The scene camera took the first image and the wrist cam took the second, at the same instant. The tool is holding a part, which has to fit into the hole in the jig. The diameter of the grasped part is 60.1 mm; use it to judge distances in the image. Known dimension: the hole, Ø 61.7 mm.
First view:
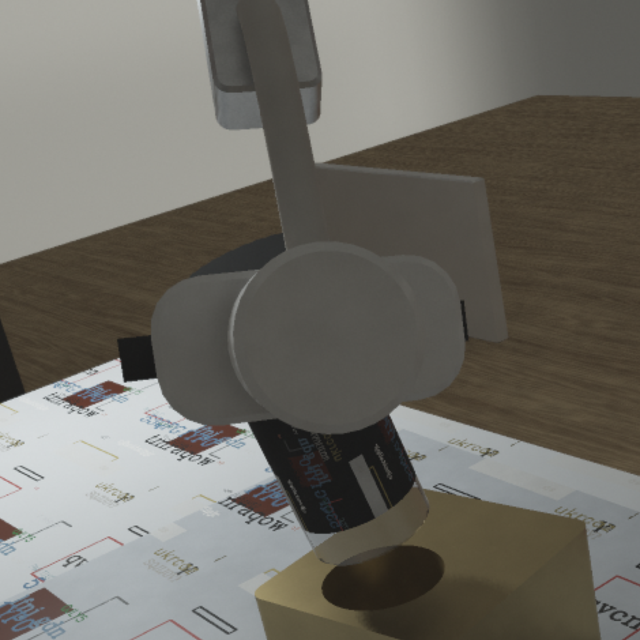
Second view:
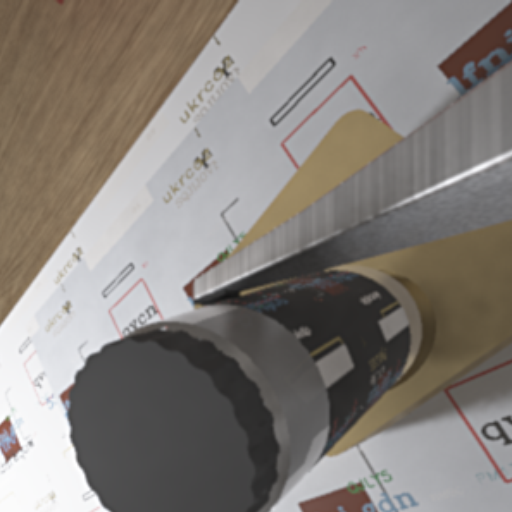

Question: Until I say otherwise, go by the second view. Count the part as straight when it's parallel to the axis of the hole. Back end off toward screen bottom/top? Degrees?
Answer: Toward screen bottom, 11.9°
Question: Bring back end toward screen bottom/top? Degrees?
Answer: Toward screen top, 11.9°
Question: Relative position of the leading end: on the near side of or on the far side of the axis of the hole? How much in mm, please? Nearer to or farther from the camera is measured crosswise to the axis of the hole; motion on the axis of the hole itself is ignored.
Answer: Near side, 0.5 mm
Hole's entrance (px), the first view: (383, 576)
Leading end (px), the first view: (373, 530)
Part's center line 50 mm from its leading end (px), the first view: (331, 443)
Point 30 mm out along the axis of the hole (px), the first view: (371, 523)
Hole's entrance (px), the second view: (358, 334)
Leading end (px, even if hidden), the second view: (341, 333)
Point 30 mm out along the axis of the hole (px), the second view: (337, 333)
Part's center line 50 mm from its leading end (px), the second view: (297, 360)
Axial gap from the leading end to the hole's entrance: 26.4 mm
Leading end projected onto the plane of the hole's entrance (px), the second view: (359, 334)
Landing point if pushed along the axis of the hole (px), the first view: (383, 577)
